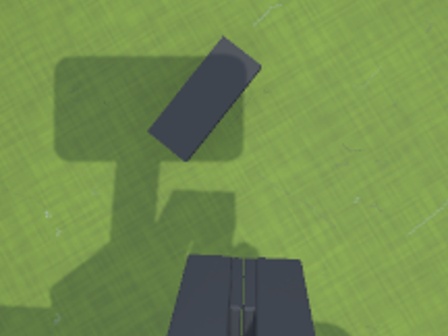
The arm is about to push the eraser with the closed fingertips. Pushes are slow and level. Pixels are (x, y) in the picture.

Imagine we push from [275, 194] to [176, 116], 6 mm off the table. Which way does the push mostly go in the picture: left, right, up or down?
left

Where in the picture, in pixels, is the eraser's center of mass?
[205, 99]

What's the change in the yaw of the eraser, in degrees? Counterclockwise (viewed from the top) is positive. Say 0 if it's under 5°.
-46
